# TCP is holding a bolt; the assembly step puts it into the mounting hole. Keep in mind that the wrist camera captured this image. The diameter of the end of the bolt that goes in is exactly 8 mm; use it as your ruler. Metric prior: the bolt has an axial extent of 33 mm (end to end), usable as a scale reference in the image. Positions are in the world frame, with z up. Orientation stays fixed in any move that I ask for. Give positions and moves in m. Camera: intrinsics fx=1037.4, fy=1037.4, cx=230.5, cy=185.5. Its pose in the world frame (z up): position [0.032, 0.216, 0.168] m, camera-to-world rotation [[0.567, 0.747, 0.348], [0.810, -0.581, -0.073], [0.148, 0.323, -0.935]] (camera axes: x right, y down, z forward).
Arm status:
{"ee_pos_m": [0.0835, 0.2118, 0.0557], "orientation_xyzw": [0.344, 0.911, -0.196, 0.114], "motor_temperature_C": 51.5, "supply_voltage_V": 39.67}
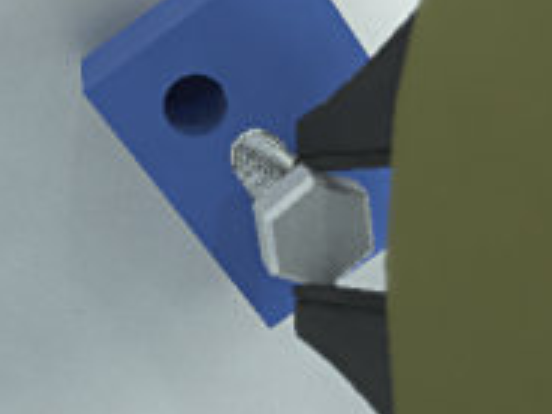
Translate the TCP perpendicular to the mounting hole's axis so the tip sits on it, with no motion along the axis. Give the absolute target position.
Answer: [0.0743, 0.2087, 0.0557]
